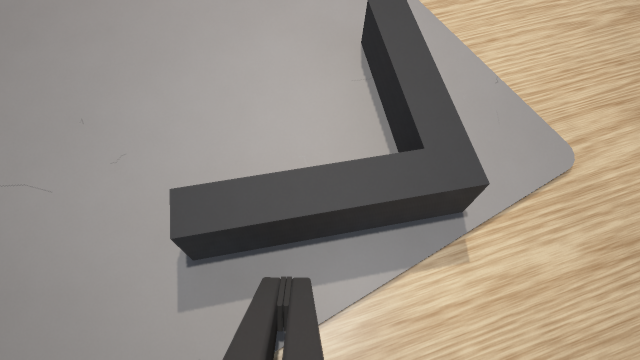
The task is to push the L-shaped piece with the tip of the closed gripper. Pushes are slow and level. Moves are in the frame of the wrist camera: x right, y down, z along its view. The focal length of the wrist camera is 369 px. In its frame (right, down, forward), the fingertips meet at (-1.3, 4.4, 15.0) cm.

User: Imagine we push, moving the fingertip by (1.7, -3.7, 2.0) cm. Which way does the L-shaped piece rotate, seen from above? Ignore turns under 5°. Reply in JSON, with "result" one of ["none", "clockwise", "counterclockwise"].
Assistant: {"result": "clockwise"}

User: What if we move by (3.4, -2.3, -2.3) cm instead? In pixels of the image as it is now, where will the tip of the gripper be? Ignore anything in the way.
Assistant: (379, 241)
